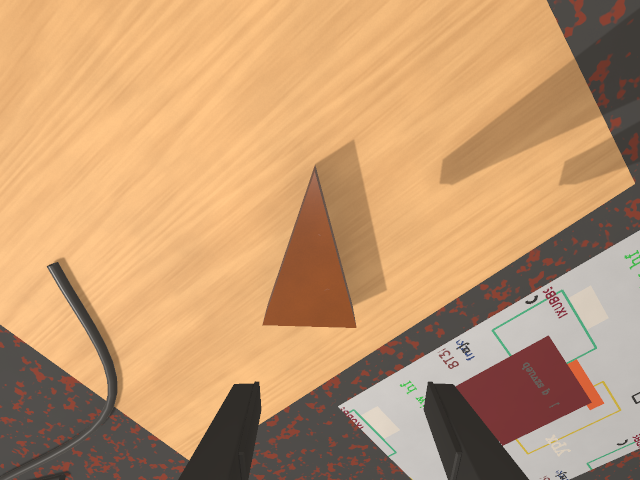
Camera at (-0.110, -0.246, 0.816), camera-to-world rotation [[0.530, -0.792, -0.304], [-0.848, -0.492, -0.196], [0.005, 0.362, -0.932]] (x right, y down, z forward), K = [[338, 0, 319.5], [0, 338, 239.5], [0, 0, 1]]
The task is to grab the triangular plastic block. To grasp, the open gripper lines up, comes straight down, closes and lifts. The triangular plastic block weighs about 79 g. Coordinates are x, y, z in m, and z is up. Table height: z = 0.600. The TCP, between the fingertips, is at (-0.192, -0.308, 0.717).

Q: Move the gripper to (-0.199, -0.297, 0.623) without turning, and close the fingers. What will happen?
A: It's held firmly, and lifts cleanly.
